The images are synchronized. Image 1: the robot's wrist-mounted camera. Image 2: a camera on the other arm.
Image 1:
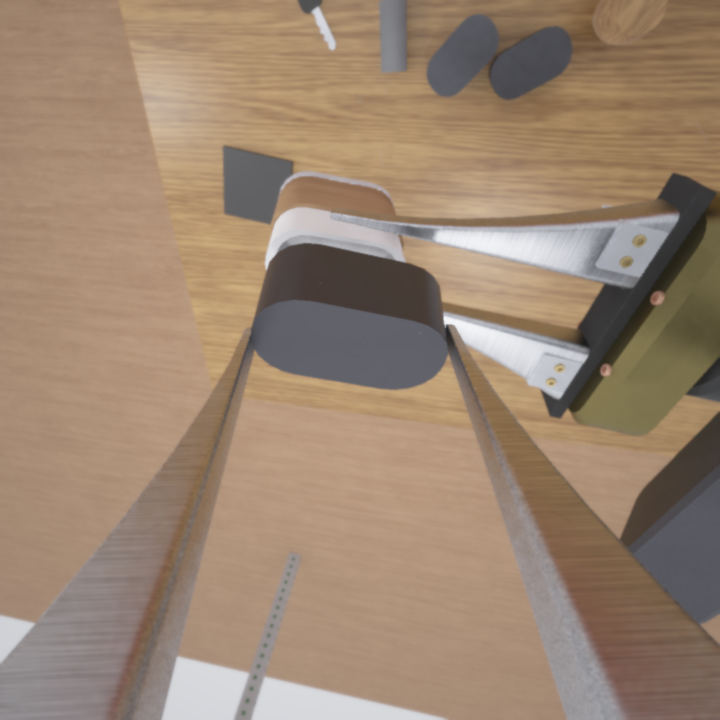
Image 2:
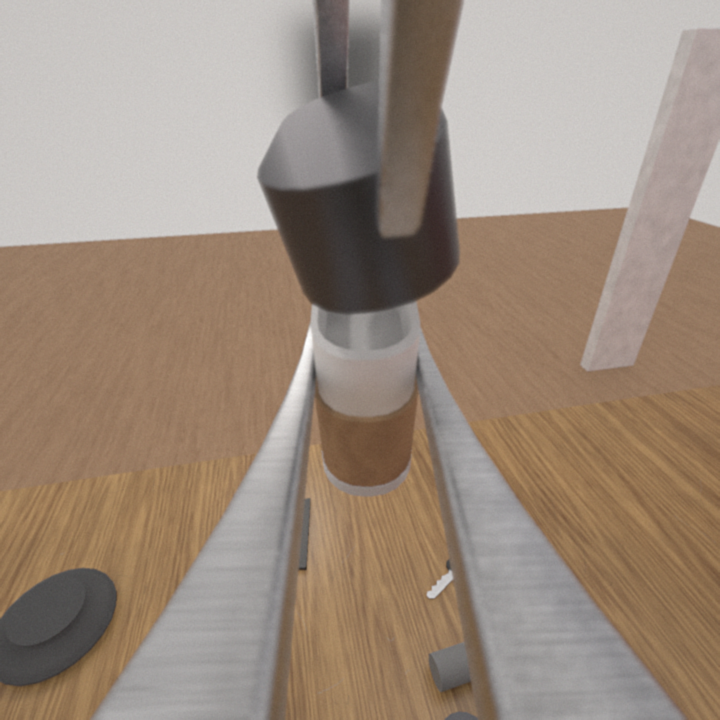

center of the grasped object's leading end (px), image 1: (353, 292)
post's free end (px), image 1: (337, 271)
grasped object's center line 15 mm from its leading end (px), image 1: (351, 326)
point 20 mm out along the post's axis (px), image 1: (337, 300)
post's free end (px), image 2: (363, 291)
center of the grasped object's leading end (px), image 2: (378, 235)
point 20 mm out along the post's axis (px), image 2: (362, 223)
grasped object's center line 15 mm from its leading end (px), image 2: (363, 170)
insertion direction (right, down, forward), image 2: [0.02, 0.71, 0.71]
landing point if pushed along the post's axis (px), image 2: (377, 302)
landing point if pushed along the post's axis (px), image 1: (352, 265)
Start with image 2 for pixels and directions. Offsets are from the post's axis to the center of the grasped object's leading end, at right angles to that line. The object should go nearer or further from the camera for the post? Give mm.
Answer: Further, 5 mm.
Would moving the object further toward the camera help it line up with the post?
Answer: No
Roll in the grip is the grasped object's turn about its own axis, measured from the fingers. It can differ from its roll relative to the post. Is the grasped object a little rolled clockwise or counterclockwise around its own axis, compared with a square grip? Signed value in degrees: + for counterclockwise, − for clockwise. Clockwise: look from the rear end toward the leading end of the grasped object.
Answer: -13
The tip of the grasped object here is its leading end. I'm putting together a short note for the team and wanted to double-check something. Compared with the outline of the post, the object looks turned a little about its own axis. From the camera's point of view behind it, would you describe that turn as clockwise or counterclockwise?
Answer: Clockwise
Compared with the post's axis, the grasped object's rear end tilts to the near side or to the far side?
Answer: far side
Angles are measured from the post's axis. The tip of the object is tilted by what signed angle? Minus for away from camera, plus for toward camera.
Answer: +2°
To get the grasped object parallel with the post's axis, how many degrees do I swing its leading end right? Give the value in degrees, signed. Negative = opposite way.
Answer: -13
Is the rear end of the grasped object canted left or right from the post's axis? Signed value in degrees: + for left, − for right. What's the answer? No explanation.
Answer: 13
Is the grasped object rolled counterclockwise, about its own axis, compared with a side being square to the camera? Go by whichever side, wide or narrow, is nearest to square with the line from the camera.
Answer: no
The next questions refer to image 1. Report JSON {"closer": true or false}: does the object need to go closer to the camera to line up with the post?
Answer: {"closer": false}
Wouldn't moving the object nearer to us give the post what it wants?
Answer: No
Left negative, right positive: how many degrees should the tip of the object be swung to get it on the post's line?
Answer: -4°
